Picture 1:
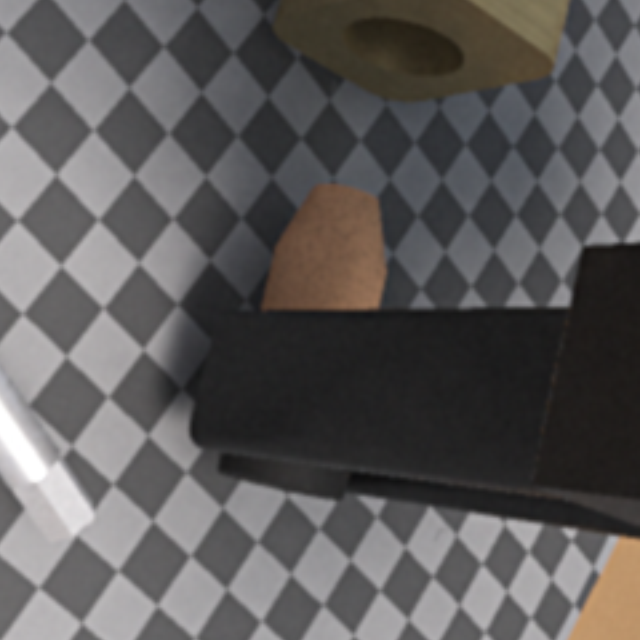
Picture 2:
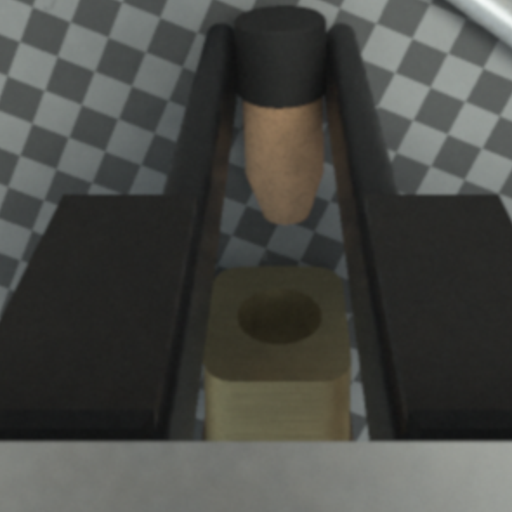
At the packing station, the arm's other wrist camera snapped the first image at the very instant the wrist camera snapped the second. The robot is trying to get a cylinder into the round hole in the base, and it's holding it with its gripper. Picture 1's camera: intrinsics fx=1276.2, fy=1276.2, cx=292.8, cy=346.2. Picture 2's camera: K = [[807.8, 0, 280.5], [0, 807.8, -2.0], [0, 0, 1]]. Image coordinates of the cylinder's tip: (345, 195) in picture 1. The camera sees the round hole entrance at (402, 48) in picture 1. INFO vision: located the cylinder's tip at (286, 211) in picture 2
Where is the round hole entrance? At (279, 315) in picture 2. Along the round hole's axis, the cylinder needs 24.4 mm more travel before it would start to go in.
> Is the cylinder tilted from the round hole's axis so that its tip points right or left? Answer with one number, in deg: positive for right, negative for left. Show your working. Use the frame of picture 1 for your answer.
Tip at (345, 195)
30 mm back along its center line: (301, 388)
If it were straight, that would be at (297, 387)
The difference has a component of 4.7 px right
At about 6.83 px/mm, that's 4.7 / 6.83 = 0.7 mm
Its rear end leans asin(0.7 / 30) = 1° that way, so its tip points left
Final answer: -1
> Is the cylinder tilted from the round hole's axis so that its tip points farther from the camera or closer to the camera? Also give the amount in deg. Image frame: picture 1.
Closer, 1 deg
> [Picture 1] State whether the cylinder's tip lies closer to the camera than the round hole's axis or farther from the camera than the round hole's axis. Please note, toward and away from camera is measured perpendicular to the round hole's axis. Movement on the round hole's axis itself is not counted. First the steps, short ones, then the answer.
Picture 1: tip at (345, 195), round hole at (402, 48)
Picture 2: tip at (286, 211), round hole at (279, 315)
Let g be the gap along the axis, d the offset away from picture 1's camera, and s the offset to the right in picture 1
s ≈ -3.0 mm
In picture 1 it looks 22.9 mm out along the axis: 0.91 g + 0.41 d = 22.9
In picture 2 it looks 1.5 mm across the axis (right is positive): -0.62 d - 0.78 s = 1.5
Solving: g = 24.6 mm, d = 1.4 mm
Final answer: Farther
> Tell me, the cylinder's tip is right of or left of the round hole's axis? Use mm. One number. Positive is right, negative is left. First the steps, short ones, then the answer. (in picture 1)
Tip at (345, 195), round hole at (402, 48)
Gap along the axis ≈ 24.4 mm
Pushed straight in, it lands at (382, 47)
Its miss has a component of 19.9 px left
Scale that way ≈ 6.53 px/mm
Offset = 19.9 / 6.53 = 3.0 mm
Final answer: -3.0
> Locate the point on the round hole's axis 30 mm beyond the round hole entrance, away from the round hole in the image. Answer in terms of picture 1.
(357, 232)
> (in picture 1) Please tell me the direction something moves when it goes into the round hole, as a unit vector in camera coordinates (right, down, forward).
[0.24, -0.95, 0.18]
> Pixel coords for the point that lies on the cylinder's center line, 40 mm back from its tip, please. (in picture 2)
(280, 39)
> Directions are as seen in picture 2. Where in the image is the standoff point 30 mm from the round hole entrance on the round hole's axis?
(279, 196)
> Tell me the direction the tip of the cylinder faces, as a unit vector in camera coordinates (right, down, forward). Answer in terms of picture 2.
[0.03, 0.96, 0.28]
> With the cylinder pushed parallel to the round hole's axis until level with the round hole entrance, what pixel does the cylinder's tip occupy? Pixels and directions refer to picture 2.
(286, 306)
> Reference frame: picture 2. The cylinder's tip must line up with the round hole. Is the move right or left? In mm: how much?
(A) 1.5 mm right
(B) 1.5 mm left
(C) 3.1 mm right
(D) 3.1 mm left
B
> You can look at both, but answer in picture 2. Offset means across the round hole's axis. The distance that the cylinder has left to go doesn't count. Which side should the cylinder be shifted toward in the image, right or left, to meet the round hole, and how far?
Left, 1.5 mm
